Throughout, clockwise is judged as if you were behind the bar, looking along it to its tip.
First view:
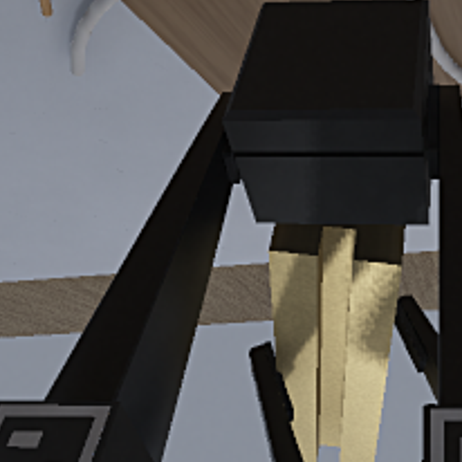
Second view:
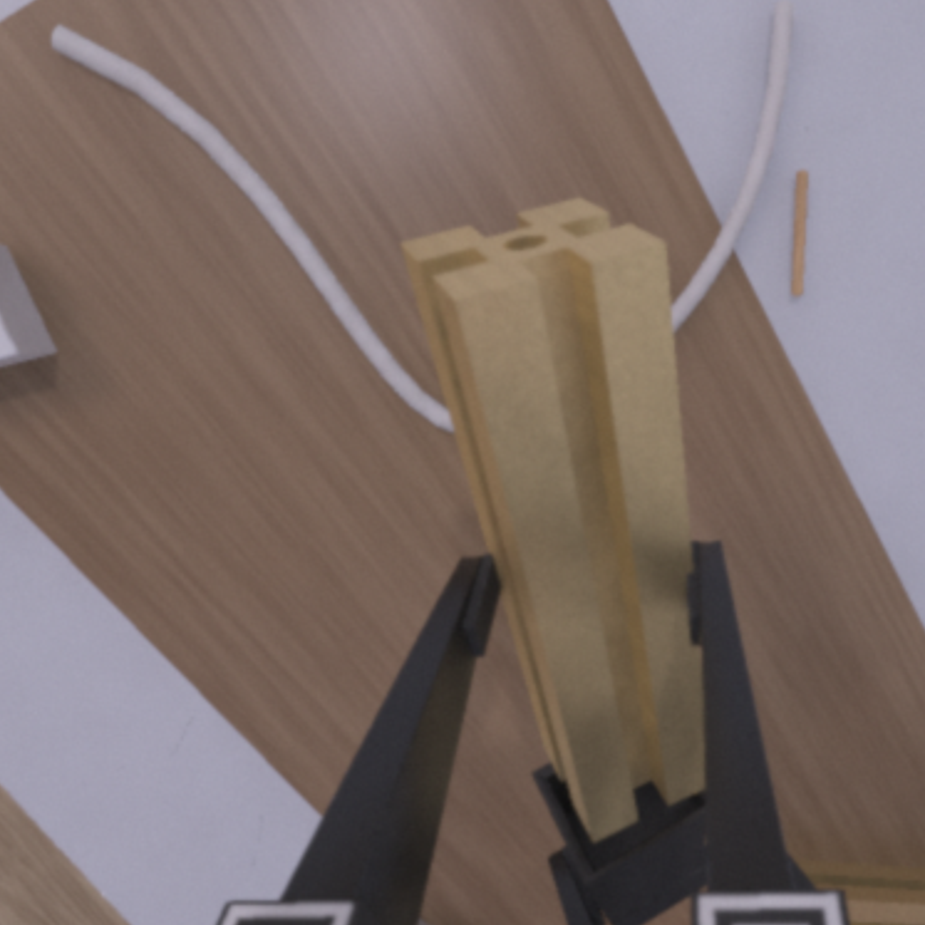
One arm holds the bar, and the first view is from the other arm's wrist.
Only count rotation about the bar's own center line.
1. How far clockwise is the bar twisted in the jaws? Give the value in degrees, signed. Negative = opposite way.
-28
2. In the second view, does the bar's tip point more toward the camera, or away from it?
Away
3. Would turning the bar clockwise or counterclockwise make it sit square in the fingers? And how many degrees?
Clockwise, 28°
